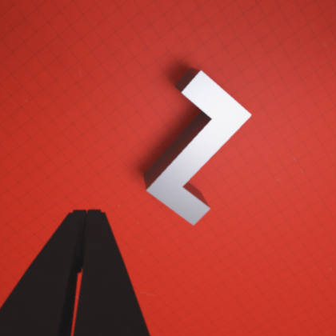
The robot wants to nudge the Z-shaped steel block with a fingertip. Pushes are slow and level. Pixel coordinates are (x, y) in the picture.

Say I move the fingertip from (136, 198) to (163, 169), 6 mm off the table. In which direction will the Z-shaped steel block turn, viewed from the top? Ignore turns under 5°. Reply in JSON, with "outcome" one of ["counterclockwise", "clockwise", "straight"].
{"outcome": "straight"}
